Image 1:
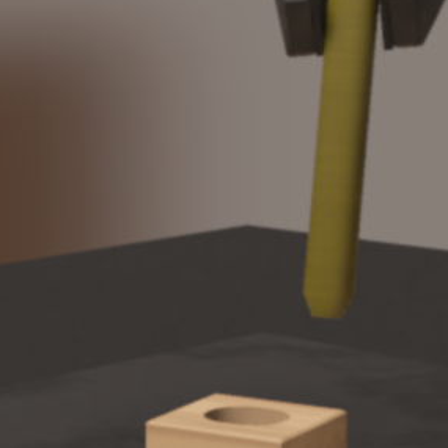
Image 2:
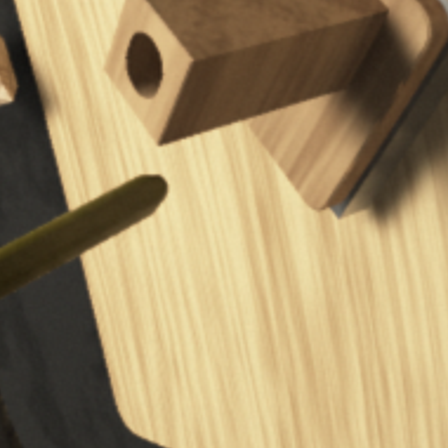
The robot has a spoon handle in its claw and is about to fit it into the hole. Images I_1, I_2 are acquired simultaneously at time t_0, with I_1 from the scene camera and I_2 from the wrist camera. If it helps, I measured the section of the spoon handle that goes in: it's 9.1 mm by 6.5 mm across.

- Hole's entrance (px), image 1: (246, 415)
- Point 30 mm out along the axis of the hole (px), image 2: (12, 101)
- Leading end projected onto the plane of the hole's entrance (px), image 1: (326, 384)
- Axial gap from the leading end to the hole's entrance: 12.4 mm
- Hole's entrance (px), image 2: (143, 65)
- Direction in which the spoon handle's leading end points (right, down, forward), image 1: [-0.07, 1.00, 0.07]

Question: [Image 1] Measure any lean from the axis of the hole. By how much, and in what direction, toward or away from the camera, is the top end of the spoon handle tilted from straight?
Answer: 7° away from the camera
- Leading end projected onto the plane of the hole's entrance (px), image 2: (213, 169)
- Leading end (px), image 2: (160, 186)
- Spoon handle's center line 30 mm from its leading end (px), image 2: (31, 256)

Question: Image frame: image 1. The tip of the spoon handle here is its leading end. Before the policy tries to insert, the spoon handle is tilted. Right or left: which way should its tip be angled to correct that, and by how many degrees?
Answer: Right, 5 degrees

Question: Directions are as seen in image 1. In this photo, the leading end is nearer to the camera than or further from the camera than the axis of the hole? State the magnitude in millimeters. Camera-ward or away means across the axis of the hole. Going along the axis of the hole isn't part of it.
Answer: Further, 22.9 mm
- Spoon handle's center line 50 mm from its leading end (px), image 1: (350, 35)
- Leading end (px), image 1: (326, 316)

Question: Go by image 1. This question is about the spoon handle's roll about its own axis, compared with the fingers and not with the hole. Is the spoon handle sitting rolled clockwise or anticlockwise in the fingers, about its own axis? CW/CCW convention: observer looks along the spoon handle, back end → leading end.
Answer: Clockwise

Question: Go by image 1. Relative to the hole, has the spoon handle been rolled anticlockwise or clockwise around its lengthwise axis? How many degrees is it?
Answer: Anticlockwise, 1 deg

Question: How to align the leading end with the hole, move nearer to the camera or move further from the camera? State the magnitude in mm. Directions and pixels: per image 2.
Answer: Further, 13.3 mm

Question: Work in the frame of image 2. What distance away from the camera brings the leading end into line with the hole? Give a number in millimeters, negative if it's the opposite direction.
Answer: +13.3

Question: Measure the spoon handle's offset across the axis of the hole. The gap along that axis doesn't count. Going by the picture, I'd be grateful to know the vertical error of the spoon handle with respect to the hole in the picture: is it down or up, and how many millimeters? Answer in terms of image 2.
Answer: Down, 23.2 mm
